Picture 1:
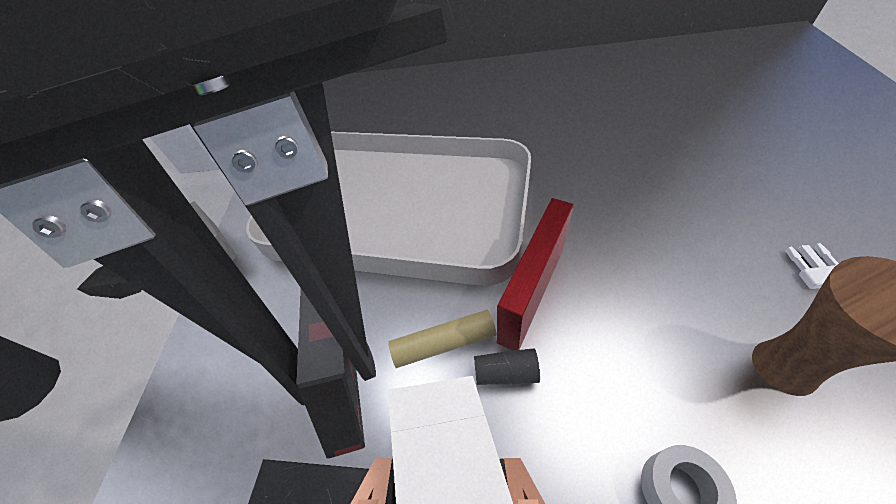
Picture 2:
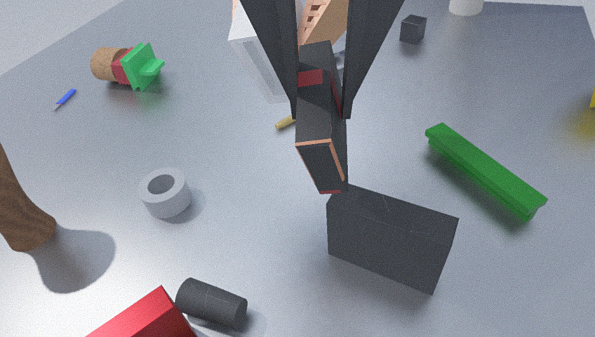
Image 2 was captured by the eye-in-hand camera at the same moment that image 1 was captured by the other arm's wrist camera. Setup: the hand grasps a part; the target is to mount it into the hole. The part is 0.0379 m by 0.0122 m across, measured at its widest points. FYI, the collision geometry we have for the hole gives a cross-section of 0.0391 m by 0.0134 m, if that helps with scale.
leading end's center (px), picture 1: (334, 421)
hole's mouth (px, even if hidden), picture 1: (433, 437)
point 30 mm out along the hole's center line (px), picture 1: (419, 359)
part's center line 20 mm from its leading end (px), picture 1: (332, 367)
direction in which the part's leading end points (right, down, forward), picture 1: [0.28, 0.55, -0.79]
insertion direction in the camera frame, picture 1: [0.20, 0.51, -0.83]
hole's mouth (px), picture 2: (271, 73)
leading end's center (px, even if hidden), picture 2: (324, 74)
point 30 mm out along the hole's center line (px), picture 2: (262, 127)
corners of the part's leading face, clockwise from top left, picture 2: (302, 45), (328, 40), (343, 99), (321, 102)
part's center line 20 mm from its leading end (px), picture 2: (324, 112)
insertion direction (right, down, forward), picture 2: [0.11, -0.90, 0.41]
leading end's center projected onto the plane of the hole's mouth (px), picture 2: (326, 60)
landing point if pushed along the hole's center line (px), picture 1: (333, 447)
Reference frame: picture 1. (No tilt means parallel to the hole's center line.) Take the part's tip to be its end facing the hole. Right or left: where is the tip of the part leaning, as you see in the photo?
right
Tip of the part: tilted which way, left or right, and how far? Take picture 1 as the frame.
5.4° to the right
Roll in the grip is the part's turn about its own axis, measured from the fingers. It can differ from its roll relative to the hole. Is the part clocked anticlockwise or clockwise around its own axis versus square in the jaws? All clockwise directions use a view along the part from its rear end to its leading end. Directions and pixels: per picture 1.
anticlockwise
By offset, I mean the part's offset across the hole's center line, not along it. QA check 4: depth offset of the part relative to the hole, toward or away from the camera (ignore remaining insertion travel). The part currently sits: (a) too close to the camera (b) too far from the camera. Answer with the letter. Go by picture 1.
a
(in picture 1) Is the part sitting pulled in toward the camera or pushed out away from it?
Pulled in toward the camera, 2.4 mm.
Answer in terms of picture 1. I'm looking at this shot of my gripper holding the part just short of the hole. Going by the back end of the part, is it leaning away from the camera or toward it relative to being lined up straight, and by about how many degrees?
Toward the camera, 2.6°
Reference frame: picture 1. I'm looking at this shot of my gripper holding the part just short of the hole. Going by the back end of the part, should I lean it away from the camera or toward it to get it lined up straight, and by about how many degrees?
Away from the camera, 2.6°
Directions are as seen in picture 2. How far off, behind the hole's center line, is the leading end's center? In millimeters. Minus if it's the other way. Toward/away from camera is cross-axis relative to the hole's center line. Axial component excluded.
-14.1
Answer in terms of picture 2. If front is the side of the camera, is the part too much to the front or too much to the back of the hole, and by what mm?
Too much to the front, 14.1 mm.
